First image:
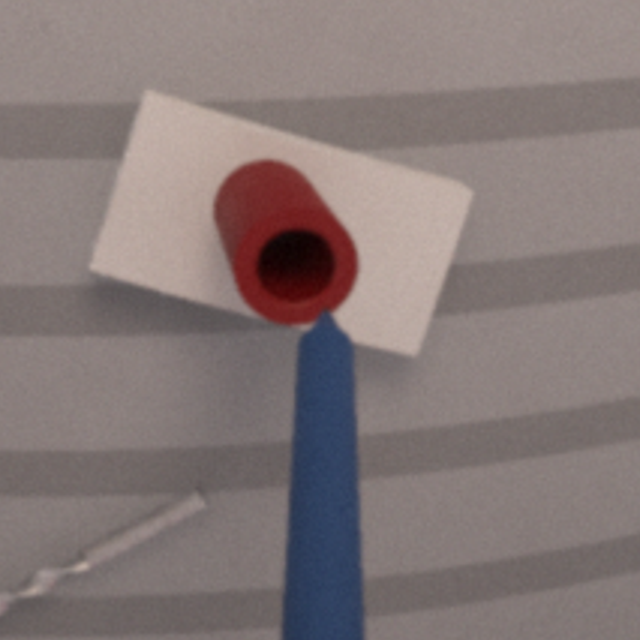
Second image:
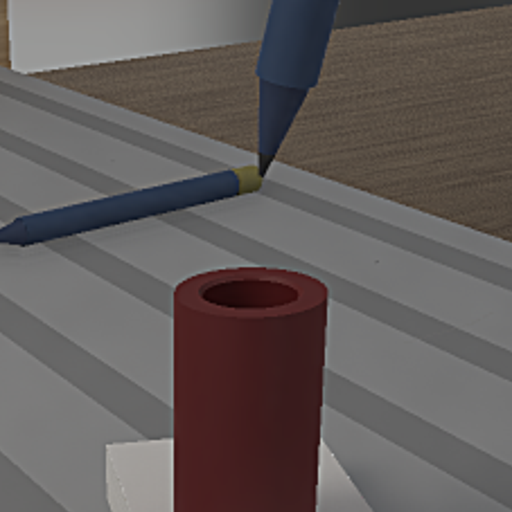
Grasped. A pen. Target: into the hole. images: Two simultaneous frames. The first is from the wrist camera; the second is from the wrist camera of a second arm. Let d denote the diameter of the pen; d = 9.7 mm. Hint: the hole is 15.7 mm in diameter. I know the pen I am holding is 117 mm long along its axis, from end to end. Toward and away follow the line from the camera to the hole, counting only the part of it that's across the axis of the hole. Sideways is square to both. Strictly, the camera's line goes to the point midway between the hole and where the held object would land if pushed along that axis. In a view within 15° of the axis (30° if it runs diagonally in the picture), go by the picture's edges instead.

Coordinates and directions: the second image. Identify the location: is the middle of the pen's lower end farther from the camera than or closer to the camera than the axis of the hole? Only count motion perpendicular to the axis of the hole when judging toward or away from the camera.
farther
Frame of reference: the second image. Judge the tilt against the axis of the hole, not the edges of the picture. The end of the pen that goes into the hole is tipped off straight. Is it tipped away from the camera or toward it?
away
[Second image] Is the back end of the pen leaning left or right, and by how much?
Right, 12°
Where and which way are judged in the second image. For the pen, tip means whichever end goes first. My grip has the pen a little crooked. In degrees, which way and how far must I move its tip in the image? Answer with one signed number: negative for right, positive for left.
-12°
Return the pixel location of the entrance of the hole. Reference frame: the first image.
(296, 267)
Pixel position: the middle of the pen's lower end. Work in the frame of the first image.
(326, 309)
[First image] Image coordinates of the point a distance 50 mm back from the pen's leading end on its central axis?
(324, 456)
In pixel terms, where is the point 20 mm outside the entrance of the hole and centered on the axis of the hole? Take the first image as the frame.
(313, 297)
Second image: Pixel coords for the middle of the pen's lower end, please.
(261, 175)
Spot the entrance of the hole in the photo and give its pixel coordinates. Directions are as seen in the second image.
(250, 291)
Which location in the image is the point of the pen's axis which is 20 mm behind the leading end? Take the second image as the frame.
(293, 50)
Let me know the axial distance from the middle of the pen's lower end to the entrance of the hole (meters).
0.0180 m
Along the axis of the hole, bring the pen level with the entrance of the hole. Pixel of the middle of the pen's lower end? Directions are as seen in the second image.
(257, 283)
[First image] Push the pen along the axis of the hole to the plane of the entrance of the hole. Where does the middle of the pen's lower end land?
(310, 281)
